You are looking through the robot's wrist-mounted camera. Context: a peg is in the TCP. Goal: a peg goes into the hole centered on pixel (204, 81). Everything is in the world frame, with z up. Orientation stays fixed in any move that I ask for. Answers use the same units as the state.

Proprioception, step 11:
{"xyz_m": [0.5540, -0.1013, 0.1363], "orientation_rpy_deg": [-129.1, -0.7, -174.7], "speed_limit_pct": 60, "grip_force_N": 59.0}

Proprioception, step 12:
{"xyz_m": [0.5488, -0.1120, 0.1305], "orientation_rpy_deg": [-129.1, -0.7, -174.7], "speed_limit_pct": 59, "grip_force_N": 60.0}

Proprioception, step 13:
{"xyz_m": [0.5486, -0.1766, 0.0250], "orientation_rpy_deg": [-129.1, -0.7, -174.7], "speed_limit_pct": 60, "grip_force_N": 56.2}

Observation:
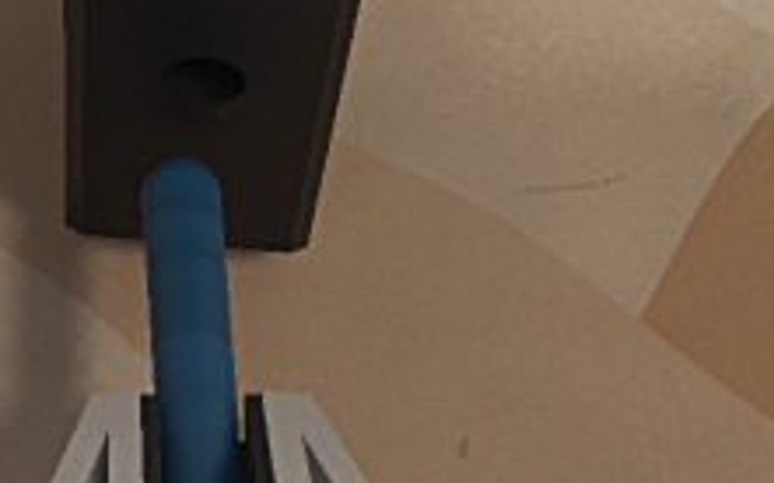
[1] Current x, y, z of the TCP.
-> [0.5486, -0.1766, 0.0250]
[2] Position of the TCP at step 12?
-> [0.5488, -0.1120, 0.1305]
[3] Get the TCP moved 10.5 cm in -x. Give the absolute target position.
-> [0.4436, -0.1766, 0.0250]
